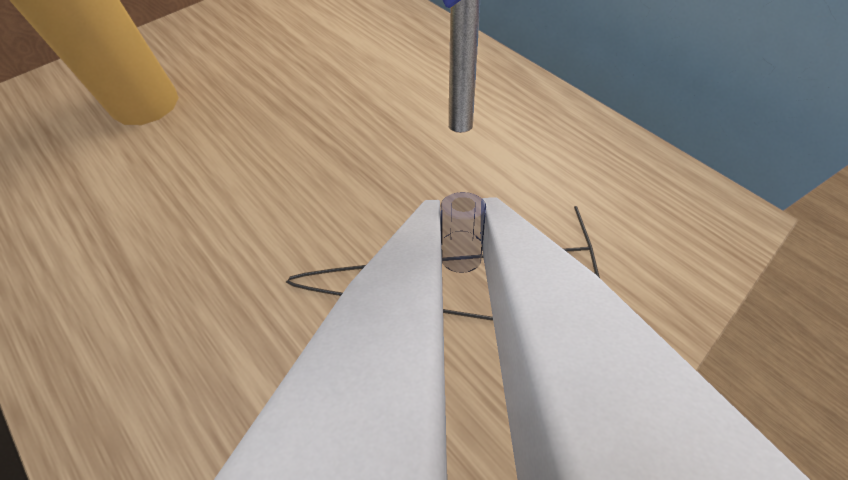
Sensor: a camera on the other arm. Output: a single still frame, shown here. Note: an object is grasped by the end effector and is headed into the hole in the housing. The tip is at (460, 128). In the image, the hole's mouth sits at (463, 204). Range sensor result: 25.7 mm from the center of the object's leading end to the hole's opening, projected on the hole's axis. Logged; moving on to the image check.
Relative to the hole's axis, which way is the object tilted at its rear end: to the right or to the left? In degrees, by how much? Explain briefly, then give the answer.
Tip at (460, 128)
20 mm back along its center line: (463, 38)
If it were straight, that would be at (463, 39)
The difference has a component of 0.6 px to the right
At about 4.75 px/mm, that's 0.6 / 4.75 = 0.1 mm
Its rear end leans asin(0.1 / 20) = 0° that way
So: 0 deg
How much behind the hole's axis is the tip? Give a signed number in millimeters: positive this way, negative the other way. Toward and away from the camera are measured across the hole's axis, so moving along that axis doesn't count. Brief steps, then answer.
Tip at (460, 128), hole at (463, 204)
Gap along the axis ≈ 25.7 mm
Pushed straight in, it lands at (457, 211)
Its miss has a component of 7.7 px toward the viewer
Scale that way ≈ 2.06 px/mm
Offset = 7.7 / 2.06 = 3.7 mm
So: -3.7
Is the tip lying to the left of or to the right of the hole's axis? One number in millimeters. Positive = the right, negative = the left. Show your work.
Tip at (460, 128), hole at (463, 204)
Gap along the axis ≈ 25.7 mm
Pushed straight in, it lands at (457, 211)
Its miss has a component of 5.3 px to the left
Scale that way ≈ 3.45 px/mm
Offset = 5.3 / 3.45 = 1.5 mm
So: -1.5
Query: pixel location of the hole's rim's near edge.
(463, 211)
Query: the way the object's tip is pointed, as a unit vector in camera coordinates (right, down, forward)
[0.02, 0.77, 0.64]
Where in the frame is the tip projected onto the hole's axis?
(467, 121)
